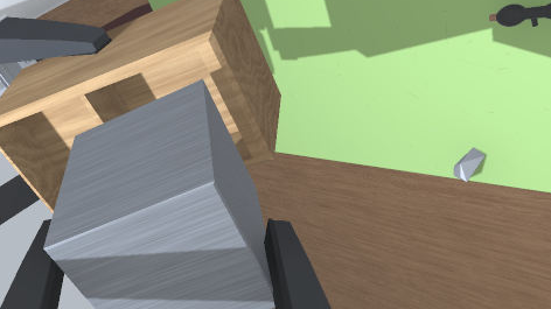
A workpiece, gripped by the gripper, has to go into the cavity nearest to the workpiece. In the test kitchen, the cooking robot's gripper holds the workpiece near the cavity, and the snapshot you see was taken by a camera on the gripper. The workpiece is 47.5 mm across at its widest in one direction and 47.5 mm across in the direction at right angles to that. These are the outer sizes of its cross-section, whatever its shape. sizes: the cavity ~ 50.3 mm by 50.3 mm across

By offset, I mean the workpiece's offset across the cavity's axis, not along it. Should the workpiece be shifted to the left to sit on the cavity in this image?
Yes
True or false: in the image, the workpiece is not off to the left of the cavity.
True
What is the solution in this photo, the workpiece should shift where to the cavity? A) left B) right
A
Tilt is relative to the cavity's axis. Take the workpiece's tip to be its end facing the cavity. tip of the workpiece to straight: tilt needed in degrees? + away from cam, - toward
-9°
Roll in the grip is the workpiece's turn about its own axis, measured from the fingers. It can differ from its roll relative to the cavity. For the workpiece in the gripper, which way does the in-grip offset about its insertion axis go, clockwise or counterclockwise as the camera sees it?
counterclockwise
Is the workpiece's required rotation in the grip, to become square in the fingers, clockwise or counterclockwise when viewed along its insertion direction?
Clockwise
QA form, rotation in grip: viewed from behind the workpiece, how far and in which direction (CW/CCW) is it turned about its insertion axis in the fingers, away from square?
27° CCW
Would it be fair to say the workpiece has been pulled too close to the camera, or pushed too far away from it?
pulled
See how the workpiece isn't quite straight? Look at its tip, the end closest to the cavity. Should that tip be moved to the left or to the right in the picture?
Right
